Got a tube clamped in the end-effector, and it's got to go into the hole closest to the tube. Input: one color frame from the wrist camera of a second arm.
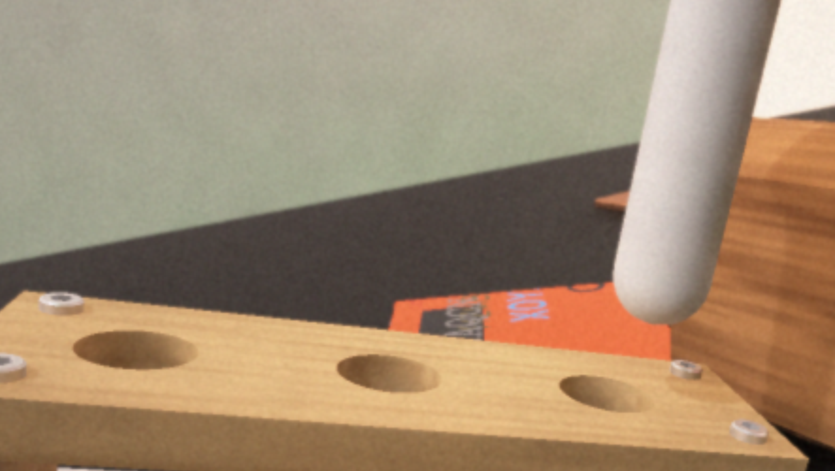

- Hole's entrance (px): (606, 393)
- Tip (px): (651, 322)
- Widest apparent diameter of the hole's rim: 97 px
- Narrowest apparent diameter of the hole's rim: 32 px
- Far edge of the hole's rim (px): (610, 378)
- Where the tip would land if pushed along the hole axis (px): (632, 405)
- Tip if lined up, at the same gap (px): (624, 311)
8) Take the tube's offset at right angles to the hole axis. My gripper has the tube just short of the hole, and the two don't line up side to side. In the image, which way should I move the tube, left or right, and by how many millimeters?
Left, 3.6 mm
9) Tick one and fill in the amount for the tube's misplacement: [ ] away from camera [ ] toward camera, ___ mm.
Toward camera, 2.5 mm
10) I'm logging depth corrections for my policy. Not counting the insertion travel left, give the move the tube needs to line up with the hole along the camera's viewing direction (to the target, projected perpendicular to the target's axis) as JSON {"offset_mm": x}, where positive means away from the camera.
{"offset_mm": 2.5}
